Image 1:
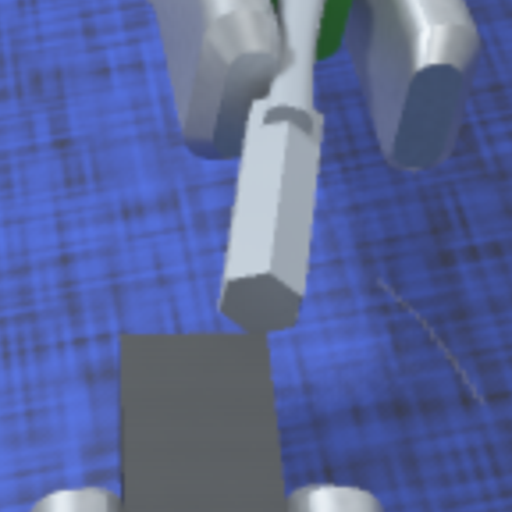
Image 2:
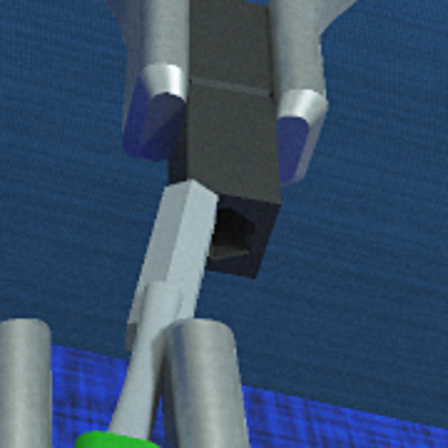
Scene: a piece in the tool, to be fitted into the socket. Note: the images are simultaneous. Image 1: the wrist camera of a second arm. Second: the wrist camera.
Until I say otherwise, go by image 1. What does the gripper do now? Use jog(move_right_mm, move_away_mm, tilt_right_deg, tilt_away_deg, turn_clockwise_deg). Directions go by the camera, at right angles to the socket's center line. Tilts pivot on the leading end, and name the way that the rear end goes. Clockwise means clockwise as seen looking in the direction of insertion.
jog(-4.6, 4.8, -9, -1, 9)

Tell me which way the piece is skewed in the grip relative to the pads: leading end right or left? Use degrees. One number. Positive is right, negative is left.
-14.4
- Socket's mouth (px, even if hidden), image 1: (192, 393)
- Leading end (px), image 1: (260, 304)
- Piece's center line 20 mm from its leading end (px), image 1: (286, 106)
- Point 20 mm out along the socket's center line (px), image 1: (178, 183)
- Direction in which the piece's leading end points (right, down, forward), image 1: [-0.14, 0.51, -0.85]
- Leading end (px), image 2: (190, 202)
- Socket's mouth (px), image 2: (222, 234)
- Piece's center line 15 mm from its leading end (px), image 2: (161, 317)
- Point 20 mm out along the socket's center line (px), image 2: (225, 399)
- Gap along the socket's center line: 2.2 mm
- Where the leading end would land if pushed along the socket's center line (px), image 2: (190, 185)
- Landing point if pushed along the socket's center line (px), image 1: (263, 329)
